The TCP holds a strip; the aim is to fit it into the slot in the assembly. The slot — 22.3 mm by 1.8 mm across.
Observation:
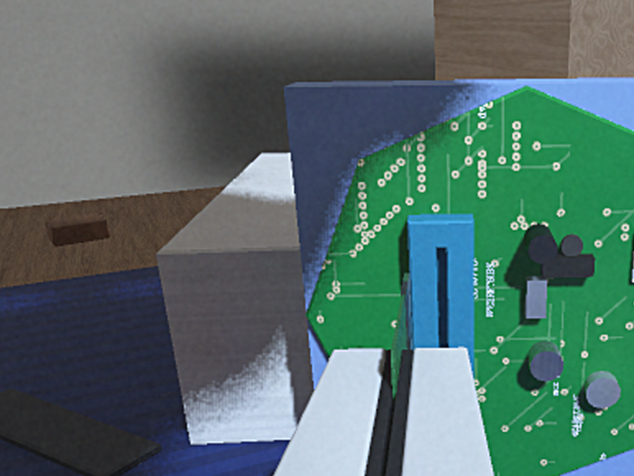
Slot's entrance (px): [442, 306]
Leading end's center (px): [409, 337]
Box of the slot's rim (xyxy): [436, 248, 448, 361]
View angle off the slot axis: 22°
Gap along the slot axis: 18.1 mm
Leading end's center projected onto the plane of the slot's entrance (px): [414, 296]
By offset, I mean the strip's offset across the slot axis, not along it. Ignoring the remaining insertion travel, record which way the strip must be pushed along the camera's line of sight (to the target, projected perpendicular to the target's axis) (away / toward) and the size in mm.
Away, 1.6 mm
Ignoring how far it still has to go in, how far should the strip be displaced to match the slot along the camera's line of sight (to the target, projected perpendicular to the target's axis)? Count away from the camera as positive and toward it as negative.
+1.6 mm
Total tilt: 2°
